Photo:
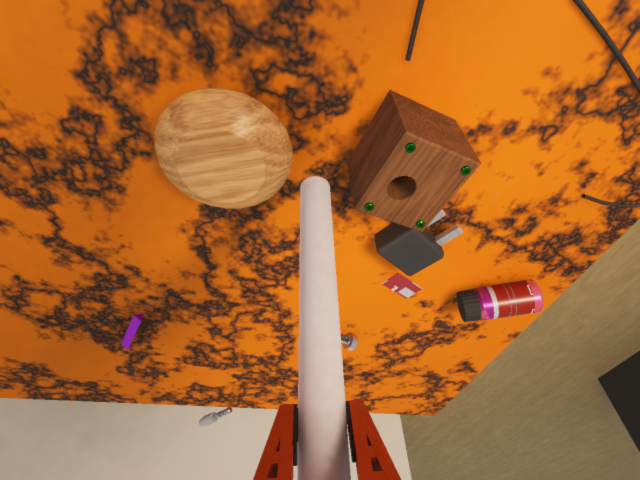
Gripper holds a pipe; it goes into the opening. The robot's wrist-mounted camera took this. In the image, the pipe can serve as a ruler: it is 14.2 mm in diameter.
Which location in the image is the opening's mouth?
[401, 188]

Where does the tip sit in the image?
[315, 188]

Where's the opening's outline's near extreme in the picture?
[400, 176]

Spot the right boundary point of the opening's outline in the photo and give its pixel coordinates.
[416, 185]

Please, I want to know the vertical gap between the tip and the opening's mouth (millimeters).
0.4

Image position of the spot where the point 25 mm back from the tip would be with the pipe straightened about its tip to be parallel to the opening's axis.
[317, 223]

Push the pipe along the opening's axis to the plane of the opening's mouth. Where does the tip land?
[315, 187]

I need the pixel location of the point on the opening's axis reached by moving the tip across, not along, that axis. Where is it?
[401, 188]

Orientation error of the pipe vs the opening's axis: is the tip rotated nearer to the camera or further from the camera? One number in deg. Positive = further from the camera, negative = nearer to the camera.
-1

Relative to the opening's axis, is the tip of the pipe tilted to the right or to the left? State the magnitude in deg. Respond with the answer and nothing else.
1° right

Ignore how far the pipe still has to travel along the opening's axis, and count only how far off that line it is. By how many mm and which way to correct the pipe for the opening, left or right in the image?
40.7 mm right

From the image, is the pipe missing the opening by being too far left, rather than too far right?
Yes

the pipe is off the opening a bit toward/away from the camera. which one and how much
toward, 10.6 mm

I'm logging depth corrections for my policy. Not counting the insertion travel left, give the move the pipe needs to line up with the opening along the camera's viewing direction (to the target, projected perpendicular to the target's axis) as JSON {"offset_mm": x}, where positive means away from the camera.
{"offset_mm": 10.6}
